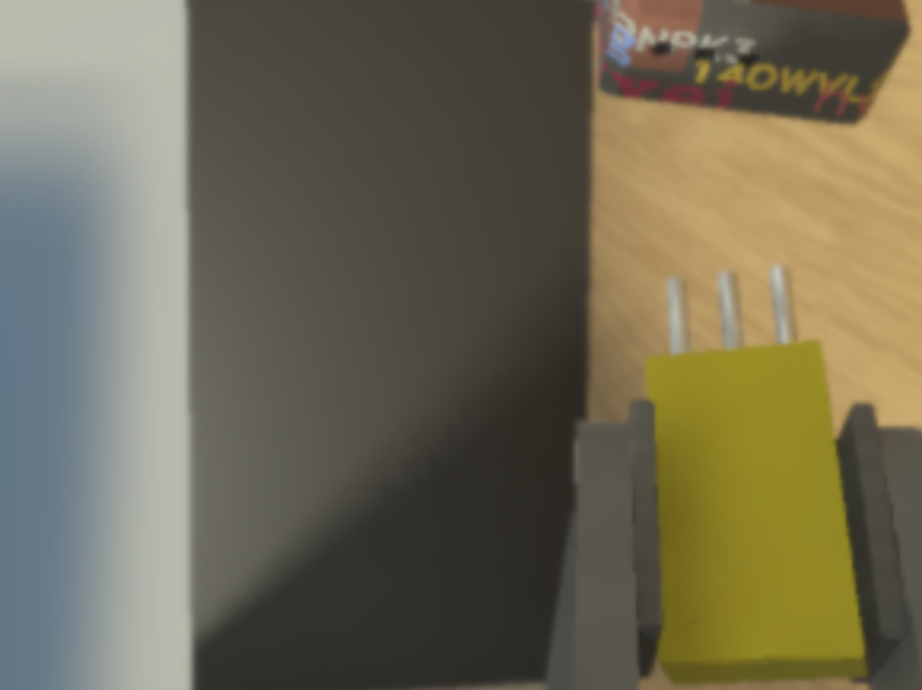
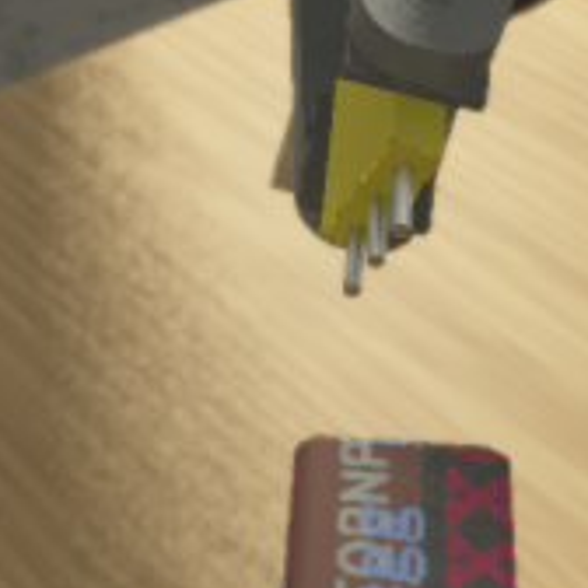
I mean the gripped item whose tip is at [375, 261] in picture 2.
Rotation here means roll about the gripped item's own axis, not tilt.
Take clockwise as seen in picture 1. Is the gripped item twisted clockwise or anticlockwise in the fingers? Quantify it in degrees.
Anticlockwise, 13 degrees

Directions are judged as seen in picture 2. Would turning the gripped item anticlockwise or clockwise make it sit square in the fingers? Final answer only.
Anticlockwise

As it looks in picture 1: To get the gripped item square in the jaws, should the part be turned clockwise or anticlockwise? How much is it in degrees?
Clockwise, 13 degrees

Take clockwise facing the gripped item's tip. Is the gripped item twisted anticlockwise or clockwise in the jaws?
Clockwise
